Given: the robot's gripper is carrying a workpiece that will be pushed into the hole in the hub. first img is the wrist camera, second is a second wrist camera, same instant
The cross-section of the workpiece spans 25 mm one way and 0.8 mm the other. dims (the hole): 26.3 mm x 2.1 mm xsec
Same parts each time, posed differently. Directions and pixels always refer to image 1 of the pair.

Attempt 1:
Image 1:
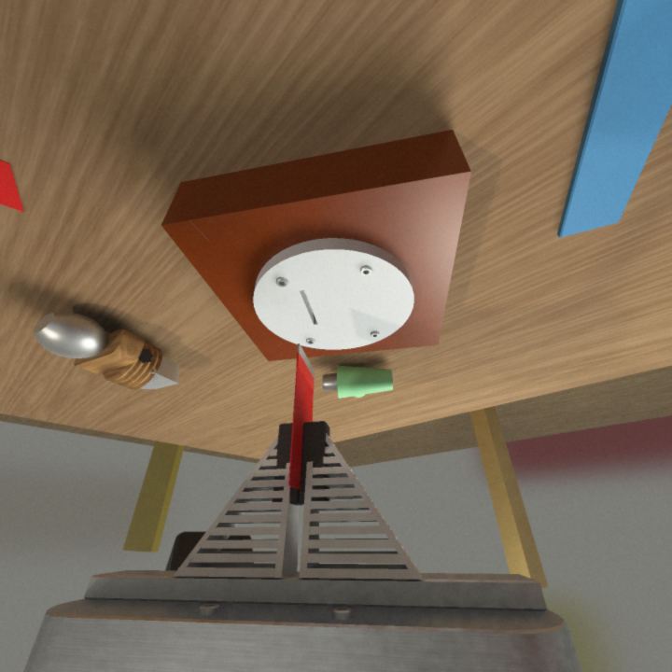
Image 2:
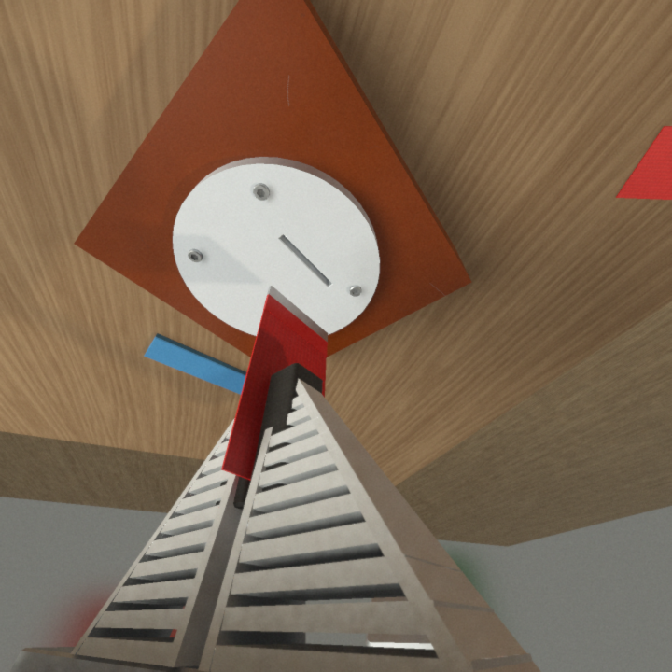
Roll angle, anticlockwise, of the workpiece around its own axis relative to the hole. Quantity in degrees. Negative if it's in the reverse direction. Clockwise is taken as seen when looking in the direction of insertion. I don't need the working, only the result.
0.0

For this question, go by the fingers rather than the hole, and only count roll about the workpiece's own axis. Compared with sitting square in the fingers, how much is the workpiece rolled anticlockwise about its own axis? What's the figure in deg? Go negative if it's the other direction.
0.0

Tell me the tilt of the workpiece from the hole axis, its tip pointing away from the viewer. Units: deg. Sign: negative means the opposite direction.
0.0
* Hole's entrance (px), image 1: [309, 308]

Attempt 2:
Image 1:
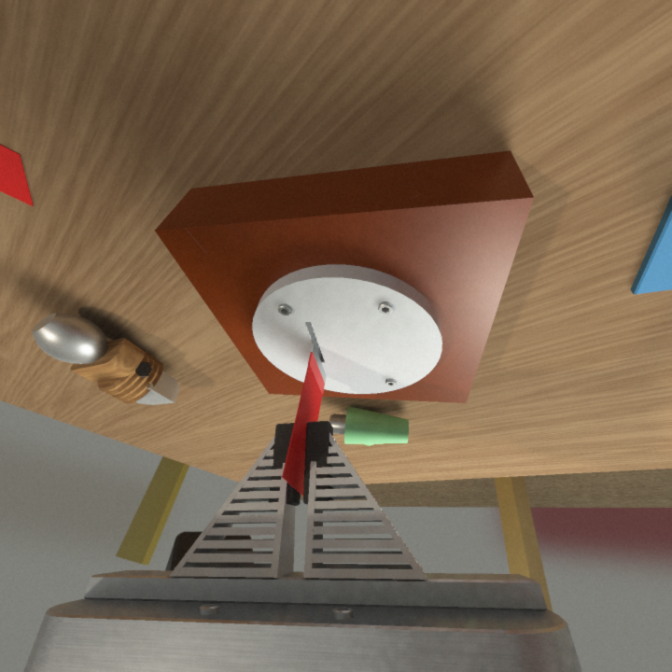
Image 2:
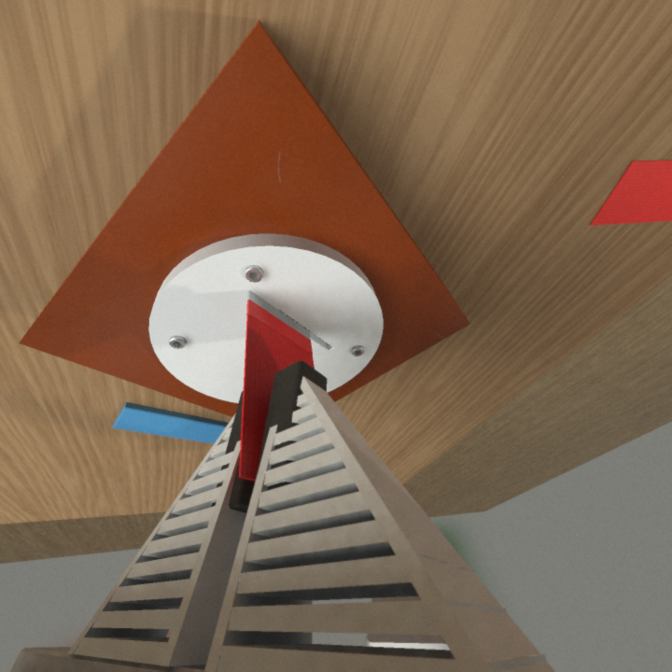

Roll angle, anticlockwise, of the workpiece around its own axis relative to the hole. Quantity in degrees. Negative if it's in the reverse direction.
0.0

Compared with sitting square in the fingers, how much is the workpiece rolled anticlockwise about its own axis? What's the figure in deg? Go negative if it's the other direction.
-0.4

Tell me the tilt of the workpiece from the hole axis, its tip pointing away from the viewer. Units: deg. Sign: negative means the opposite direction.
-0.1
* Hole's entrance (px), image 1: [315, 343]

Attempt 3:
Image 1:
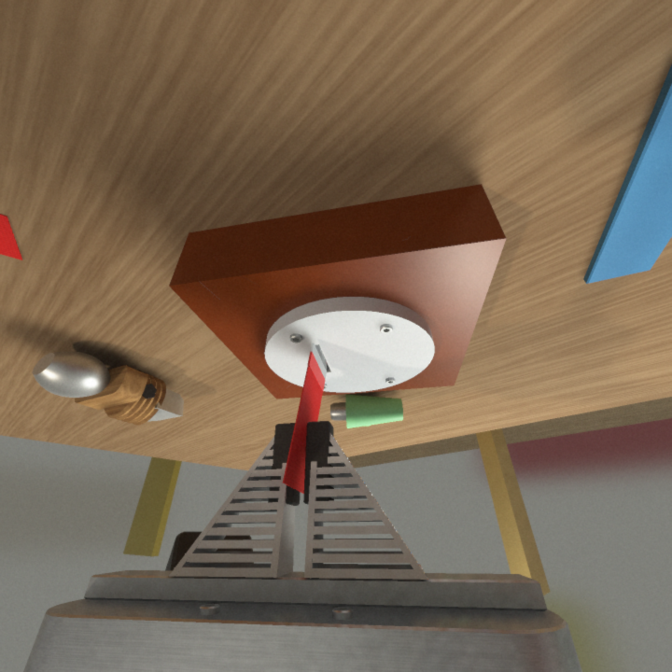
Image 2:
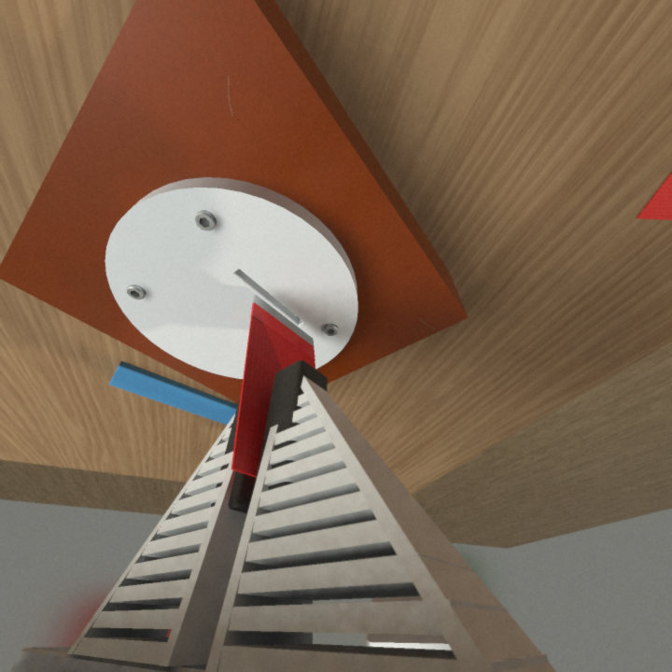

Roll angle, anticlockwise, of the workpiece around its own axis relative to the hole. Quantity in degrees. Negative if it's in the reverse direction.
0.0

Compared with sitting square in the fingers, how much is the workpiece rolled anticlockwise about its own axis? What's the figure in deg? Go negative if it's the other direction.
-0.1
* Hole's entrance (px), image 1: [323, 359]

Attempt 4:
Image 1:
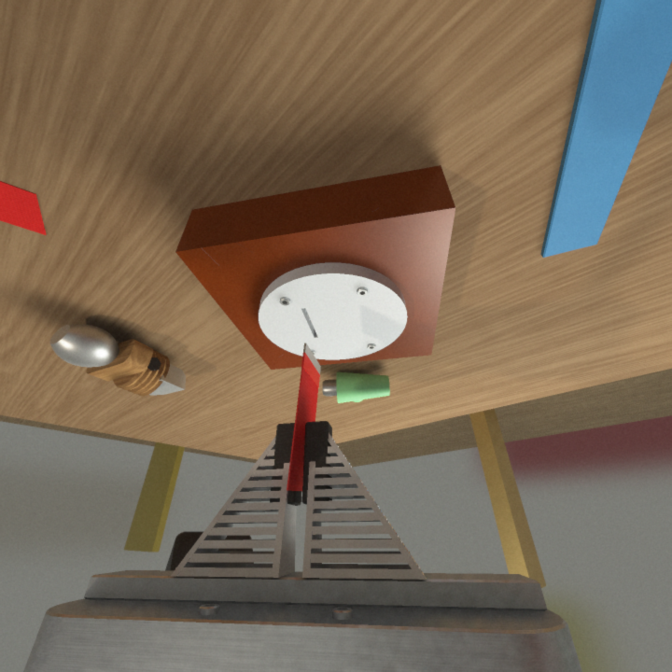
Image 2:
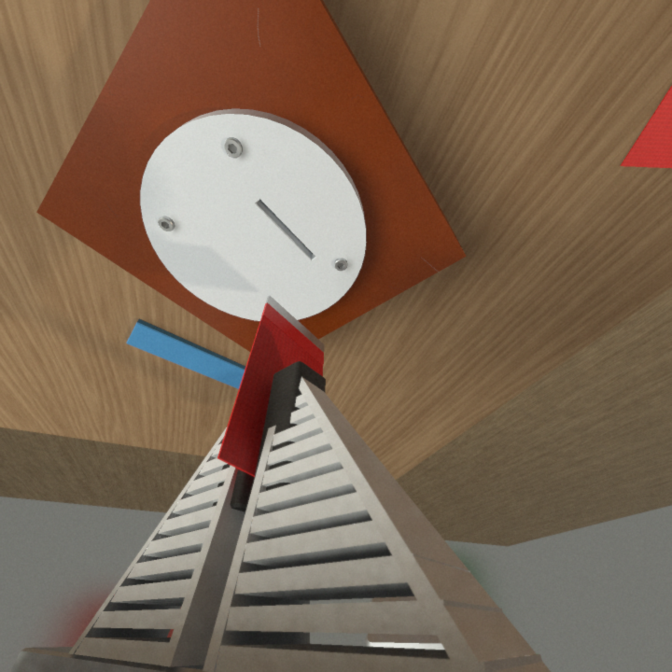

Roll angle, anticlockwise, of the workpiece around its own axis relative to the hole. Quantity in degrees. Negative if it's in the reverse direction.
0.0

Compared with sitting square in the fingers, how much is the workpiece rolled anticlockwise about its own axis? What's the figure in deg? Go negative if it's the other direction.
+0.2

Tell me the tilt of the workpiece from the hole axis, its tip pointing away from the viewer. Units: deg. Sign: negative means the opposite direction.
-6.2
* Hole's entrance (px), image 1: [309, 324]

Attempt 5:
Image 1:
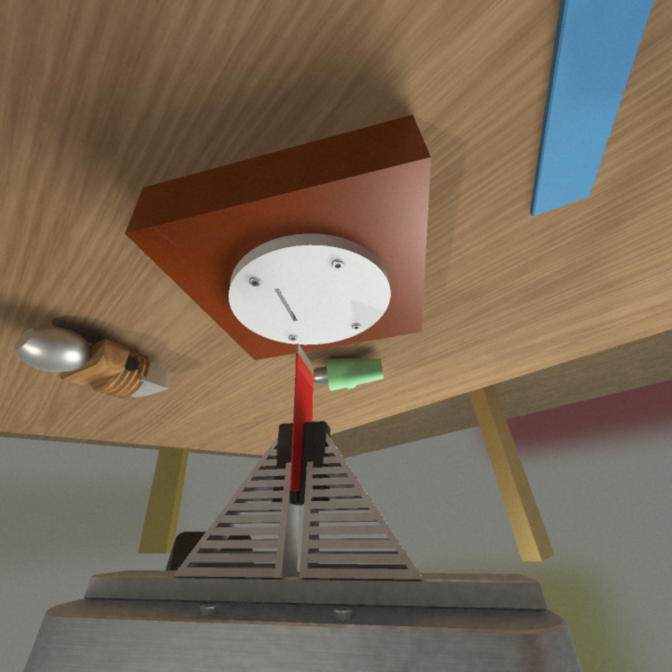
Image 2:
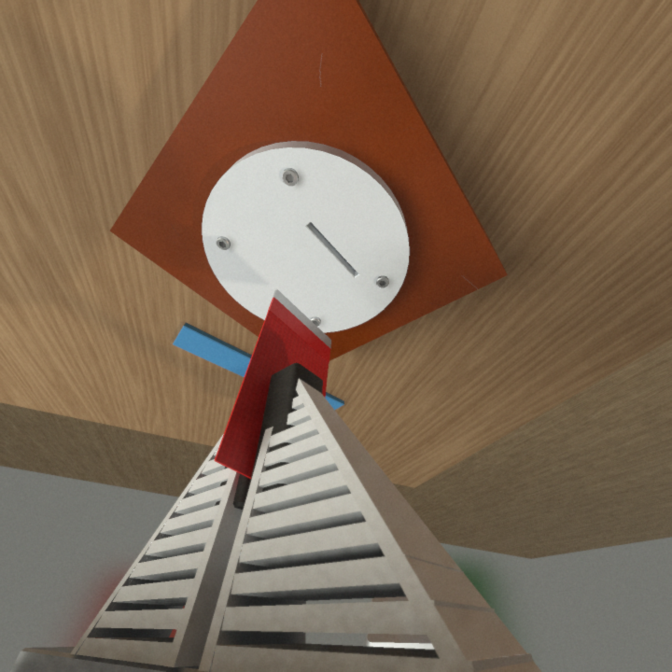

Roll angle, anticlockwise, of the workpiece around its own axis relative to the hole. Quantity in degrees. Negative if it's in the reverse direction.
-1.8

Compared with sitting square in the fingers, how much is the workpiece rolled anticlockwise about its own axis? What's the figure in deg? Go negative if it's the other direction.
-0.1

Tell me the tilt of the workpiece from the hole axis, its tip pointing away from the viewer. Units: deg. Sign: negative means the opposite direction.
-3.4
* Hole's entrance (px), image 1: [286, 306]

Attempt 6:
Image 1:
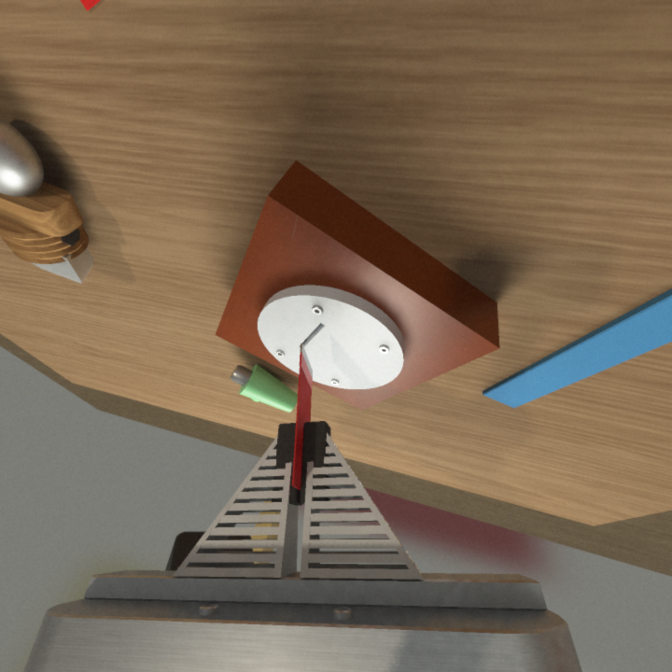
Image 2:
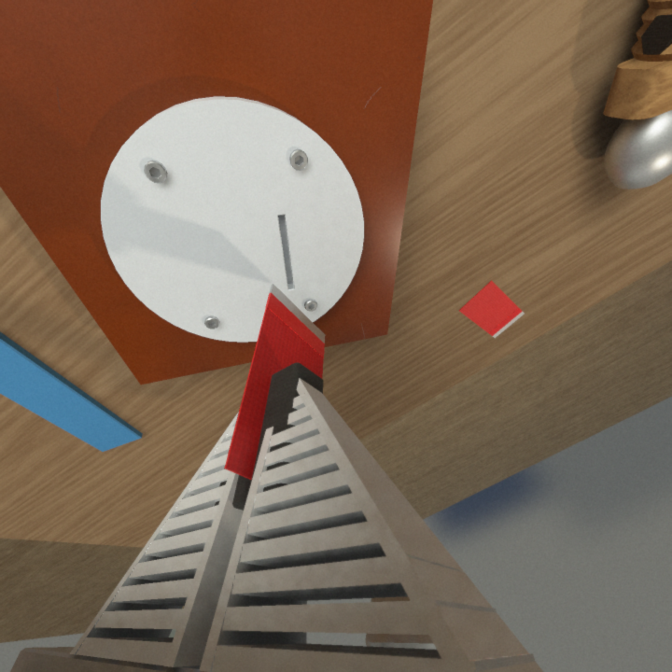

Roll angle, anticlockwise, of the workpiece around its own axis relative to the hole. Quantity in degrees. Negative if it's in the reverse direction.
+34.1

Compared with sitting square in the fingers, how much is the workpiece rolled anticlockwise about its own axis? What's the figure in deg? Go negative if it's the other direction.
-4.6

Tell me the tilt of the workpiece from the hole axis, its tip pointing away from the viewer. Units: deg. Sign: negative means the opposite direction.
-0.1
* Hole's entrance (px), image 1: [311, 336]
